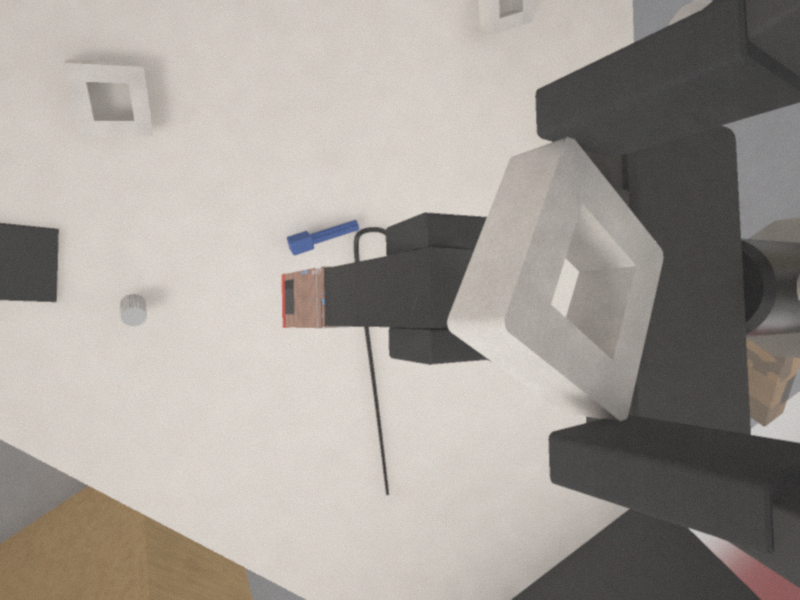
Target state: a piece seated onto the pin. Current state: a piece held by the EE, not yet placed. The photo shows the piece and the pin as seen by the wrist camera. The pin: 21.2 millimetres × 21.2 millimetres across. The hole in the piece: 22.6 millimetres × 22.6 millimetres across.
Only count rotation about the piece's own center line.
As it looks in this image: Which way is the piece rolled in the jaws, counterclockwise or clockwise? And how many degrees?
Clockwise, 30.6 deg
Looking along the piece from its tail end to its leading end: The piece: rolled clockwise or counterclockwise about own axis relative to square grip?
Clockwise
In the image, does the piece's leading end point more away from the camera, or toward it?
Away
